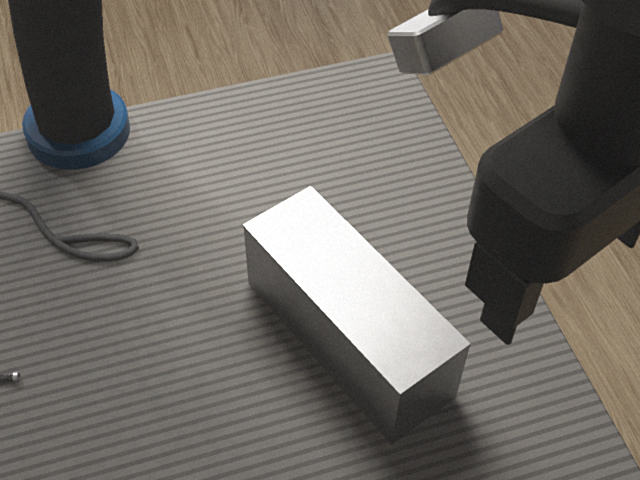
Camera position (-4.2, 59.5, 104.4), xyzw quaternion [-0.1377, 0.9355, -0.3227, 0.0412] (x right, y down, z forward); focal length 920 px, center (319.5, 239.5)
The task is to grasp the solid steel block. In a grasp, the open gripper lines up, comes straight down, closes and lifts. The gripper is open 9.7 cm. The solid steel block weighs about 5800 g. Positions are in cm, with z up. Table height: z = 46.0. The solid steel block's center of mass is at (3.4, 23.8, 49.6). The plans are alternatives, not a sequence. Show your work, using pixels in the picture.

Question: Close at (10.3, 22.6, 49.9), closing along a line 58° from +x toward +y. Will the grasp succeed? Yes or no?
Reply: Open fingertips: (210, 309) and (313, 238)
Their height above the table: 3.9 cm
Way in: a finger hits the solid steel block at (324, 217).
Answer: No

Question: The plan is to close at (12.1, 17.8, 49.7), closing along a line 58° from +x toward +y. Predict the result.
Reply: Open fingertips: (210, 252) and (309, 187)
Their height above the table: 3.7 cm
Way in: clear.
Between the pads: nothing. They close 0.8 cm to the side of it.
Answer: The fingers miss it, and close on air.
